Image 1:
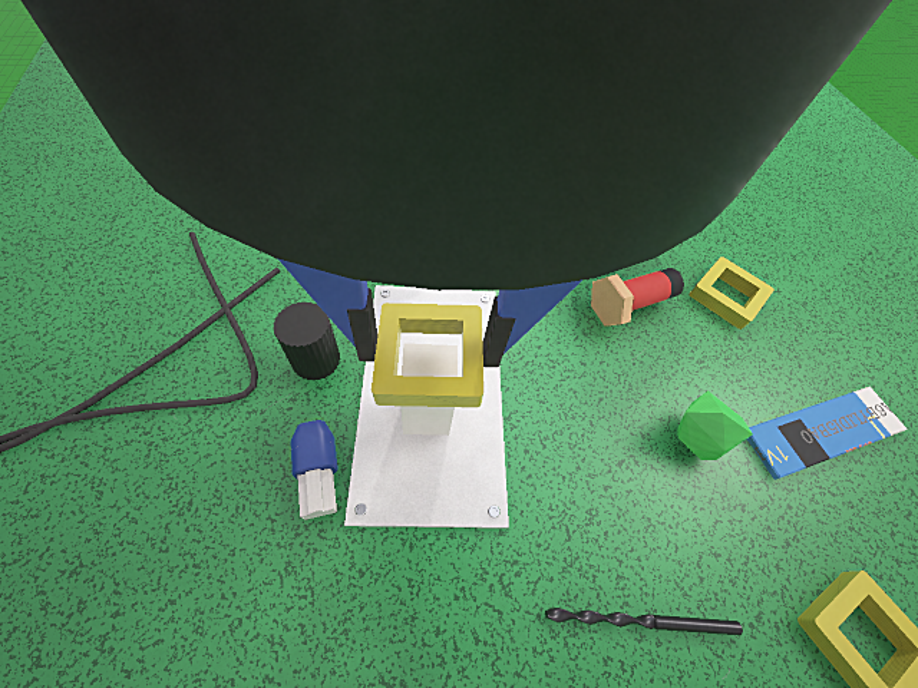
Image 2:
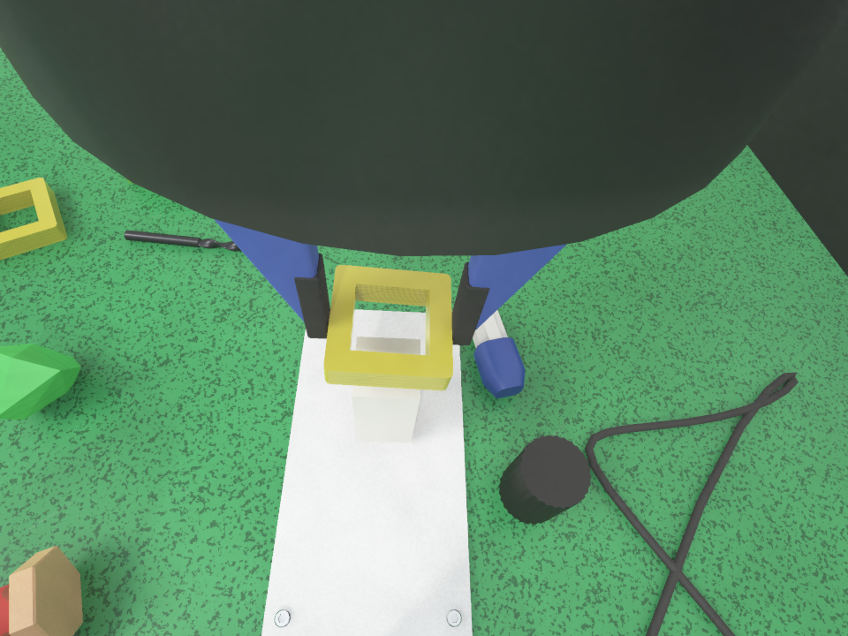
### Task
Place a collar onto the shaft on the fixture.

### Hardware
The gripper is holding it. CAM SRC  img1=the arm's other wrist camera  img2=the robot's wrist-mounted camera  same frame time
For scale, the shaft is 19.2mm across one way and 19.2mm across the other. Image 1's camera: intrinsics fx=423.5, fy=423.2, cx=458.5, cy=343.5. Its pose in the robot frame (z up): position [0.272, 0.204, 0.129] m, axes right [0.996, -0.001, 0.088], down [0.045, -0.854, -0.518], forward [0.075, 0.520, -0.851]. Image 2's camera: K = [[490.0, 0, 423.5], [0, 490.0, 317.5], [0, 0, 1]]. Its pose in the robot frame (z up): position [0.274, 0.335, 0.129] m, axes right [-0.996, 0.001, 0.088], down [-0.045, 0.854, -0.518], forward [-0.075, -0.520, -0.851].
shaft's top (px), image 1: (429, 368)
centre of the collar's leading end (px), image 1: (430, 360)
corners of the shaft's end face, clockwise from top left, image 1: (403, 343), (457, 345), (457, 394), (399, 392)
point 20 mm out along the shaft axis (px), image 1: (431, 337)
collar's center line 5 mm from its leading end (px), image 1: (430, 352)
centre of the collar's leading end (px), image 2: (389, 334)
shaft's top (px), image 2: (387, 366)
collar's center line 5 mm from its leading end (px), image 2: (390, 325)
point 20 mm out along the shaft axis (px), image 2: (389, 332)
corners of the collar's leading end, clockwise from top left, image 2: (336, 282), (445, 290), (447, 391), (324, 384)
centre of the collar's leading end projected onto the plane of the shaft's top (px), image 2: (388, 354)
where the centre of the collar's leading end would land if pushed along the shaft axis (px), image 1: (429, 378)
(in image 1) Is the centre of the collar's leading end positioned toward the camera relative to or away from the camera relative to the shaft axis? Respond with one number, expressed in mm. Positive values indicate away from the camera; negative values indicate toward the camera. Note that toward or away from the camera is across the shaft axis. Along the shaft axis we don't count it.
-3.9
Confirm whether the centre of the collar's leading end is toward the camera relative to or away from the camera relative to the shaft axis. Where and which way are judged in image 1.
toward
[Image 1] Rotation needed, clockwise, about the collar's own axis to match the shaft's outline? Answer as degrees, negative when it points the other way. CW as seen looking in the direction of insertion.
0
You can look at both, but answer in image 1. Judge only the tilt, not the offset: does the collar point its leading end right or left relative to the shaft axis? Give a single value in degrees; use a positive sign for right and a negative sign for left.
3
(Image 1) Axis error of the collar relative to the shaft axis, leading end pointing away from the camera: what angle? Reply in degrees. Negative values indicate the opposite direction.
0
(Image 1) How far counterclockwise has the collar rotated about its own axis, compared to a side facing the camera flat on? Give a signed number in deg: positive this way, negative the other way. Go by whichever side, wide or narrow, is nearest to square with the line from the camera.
-4
